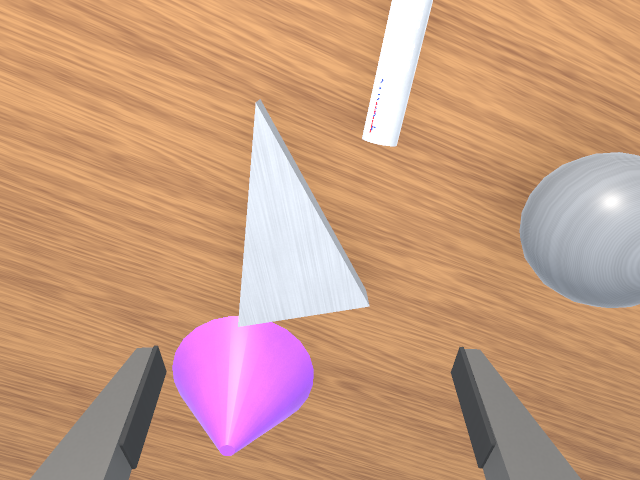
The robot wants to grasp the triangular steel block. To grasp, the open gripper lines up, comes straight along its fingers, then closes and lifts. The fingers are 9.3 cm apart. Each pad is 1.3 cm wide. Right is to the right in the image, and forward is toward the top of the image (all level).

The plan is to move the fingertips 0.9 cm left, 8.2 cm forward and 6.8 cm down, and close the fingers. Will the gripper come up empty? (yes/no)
yes

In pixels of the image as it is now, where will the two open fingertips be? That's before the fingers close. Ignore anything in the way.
[166, 74] and [405, 78]

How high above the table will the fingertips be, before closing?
2.5 cm

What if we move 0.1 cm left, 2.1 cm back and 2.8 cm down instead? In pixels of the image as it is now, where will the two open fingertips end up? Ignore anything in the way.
[190, 356] and [423, 357]

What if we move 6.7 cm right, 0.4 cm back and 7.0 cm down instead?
[354, 268] and [548, 270]

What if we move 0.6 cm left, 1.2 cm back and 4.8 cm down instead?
[188, 309] and [403, 310]

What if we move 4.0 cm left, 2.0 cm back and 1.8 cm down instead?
[79, 370] and [328, 371]

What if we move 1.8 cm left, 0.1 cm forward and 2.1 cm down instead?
[131, 319] and [388, 321]

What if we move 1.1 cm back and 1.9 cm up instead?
[147, 431] and [469, 431]

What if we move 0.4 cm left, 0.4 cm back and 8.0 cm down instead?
[207, 260] and [396, 262]

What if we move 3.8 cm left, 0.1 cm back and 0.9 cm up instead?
[25, 382] and [339, 383]
